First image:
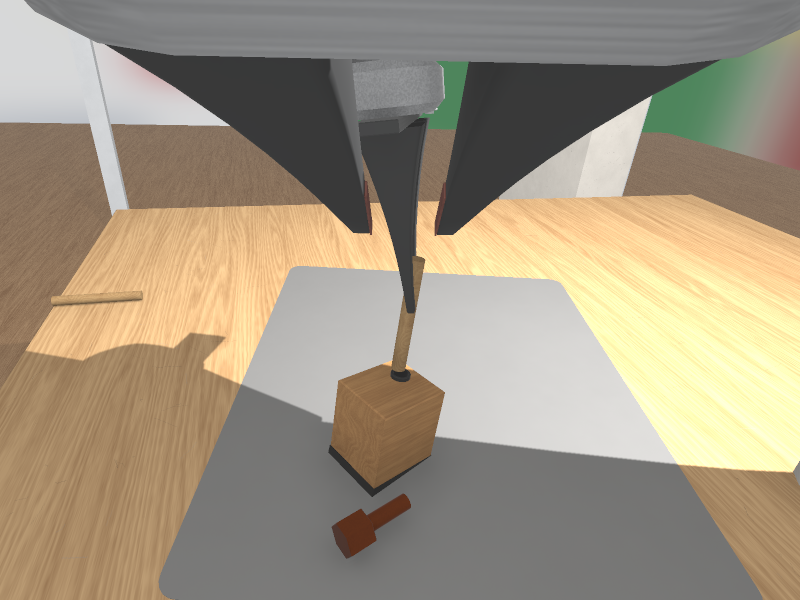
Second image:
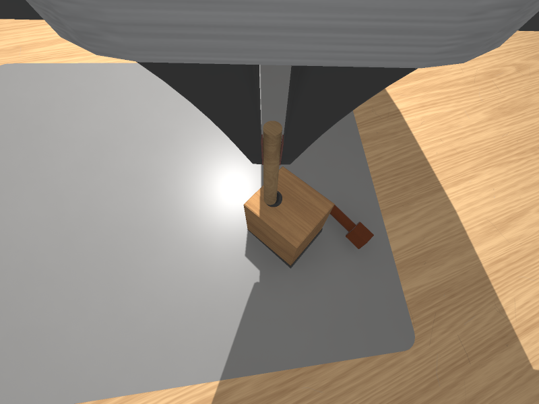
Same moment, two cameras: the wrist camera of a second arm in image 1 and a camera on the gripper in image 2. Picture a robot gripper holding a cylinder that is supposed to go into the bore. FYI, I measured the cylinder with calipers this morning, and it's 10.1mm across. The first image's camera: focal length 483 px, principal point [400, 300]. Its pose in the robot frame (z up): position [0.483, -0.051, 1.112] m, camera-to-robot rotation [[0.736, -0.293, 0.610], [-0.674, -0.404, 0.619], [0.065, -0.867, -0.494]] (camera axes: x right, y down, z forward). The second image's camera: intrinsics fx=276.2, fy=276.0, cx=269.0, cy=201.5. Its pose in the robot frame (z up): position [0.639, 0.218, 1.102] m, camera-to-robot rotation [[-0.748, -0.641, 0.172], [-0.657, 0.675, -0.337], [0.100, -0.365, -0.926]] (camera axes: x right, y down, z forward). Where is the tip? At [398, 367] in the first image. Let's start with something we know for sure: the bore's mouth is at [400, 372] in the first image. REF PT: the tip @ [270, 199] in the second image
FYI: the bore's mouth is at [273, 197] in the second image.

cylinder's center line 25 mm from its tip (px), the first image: [403, 337]
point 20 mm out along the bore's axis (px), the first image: [405, 348]
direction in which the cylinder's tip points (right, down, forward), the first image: [-0.15, 0.89, 0.42]
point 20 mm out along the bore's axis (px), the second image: [274, 185]
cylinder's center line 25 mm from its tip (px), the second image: [270, 183]
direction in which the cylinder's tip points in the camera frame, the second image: [-0.01, 0.44, 0.90]
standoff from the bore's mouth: 2.0 mm
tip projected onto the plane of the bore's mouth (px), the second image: [270, 200]
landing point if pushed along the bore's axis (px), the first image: [397, 370]

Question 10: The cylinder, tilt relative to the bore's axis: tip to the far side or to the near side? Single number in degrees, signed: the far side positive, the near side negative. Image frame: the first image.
0

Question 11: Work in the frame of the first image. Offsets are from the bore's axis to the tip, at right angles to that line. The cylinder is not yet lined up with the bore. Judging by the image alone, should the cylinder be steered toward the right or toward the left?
Toward the right

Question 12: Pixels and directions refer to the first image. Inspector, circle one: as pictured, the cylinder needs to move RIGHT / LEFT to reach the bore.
Right

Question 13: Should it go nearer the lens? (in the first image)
Yes

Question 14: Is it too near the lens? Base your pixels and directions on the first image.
No
